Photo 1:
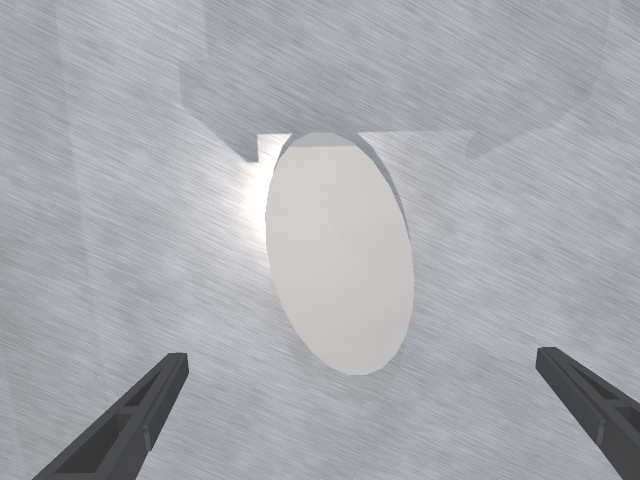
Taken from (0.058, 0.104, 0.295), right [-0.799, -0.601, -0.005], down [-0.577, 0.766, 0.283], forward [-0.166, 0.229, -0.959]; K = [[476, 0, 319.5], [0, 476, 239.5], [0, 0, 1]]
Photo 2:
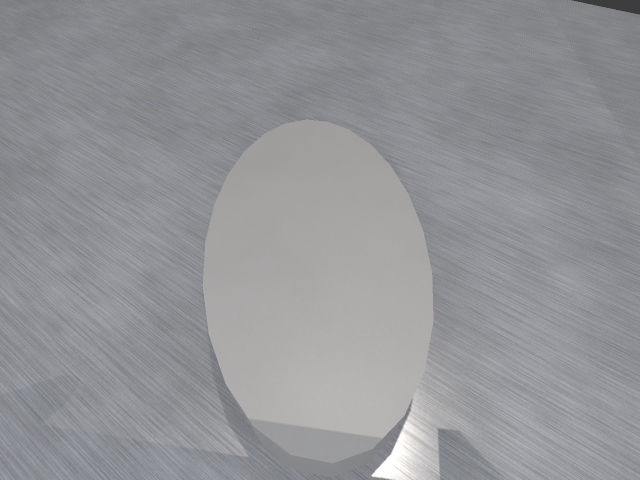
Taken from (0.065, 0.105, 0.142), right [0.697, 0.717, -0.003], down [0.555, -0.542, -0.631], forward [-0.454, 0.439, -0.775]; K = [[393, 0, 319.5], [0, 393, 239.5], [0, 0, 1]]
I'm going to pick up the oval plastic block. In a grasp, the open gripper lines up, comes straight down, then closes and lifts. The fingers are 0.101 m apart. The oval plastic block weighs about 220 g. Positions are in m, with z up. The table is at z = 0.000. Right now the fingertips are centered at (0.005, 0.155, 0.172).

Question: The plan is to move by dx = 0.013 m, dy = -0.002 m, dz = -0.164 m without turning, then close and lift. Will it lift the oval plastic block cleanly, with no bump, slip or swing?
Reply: Yes
